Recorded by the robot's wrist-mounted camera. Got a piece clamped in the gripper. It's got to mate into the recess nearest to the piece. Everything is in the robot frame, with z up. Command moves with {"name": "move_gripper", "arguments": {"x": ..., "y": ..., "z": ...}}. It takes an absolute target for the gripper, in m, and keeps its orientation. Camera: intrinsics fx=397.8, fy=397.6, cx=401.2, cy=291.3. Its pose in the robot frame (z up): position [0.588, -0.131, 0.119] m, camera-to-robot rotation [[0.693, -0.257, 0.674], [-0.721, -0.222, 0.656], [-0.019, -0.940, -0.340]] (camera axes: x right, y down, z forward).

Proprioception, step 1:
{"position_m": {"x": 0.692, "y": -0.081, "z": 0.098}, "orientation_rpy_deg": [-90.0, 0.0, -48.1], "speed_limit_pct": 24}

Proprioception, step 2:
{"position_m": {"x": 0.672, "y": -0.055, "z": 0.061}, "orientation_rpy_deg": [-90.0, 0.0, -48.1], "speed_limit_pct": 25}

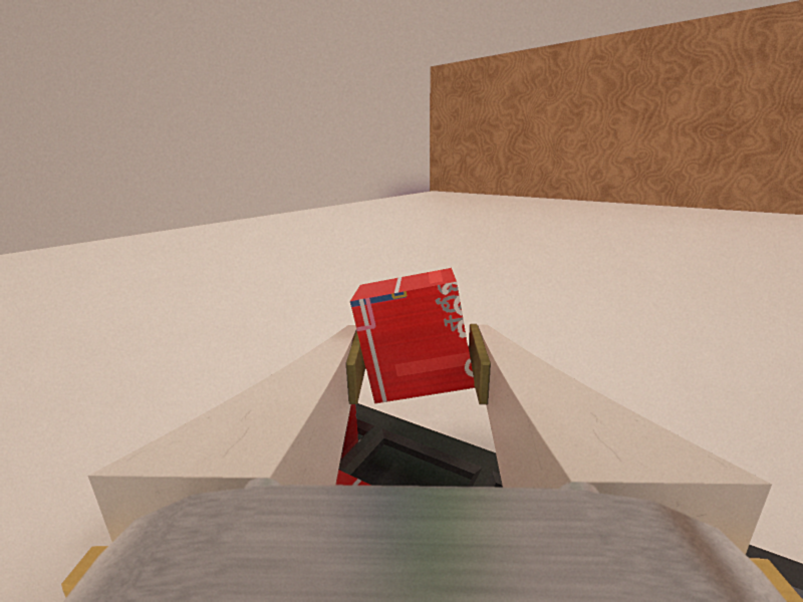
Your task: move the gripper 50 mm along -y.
{"name": "move_gripper", "arguments": {"x": 0.672, "y": -0.105, "z": 0.061}}
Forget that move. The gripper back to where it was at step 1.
{"name": "move_gripper", "arguments": {"x": 0.692, "y": -0.081, "z": 0.098}}
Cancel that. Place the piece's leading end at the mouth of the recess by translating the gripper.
{"name": "move_gripper", "arguments": {"x": 0.663, "y": -0.056, "z": 0.031}}
